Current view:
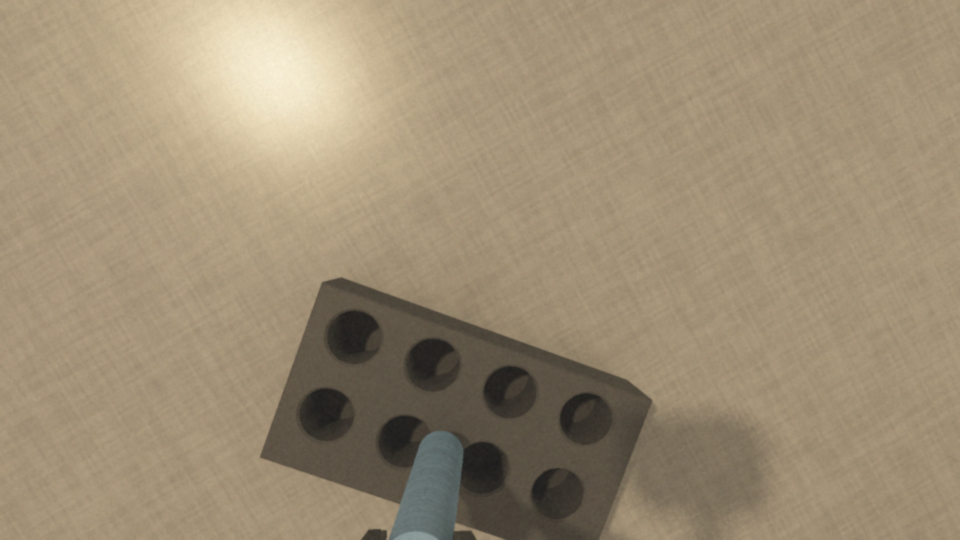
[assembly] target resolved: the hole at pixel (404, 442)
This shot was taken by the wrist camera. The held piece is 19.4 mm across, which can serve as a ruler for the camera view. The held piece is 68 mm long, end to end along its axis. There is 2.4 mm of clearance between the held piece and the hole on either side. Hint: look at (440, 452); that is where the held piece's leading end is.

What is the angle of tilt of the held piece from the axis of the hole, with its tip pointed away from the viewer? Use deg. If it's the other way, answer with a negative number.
-2

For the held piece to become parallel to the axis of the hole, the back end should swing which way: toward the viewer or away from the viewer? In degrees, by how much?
2 degrees toward

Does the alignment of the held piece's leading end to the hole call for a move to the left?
yes

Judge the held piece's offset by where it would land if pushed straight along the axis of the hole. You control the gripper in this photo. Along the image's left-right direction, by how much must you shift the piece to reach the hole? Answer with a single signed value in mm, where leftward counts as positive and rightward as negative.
+16 mm

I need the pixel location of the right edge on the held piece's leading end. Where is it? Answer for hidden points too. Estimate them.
(462, 457)

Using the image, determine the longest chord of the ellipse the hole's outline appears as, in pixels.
54

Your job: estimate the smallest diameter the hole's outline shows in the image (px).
52

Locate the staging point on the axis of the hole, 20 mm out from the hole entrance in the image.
(398, 463)

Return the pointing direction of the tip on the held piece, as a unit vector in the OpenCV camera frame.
[0.02, -0.07, 1.00]

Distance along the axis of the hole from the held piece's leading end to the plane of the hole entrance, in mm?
9 mm

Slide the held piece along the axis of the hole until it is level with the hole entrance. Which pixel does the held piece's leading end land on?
(441, 443)

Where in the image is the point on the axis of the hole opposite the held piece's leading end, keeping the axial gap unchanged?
(402, 451)
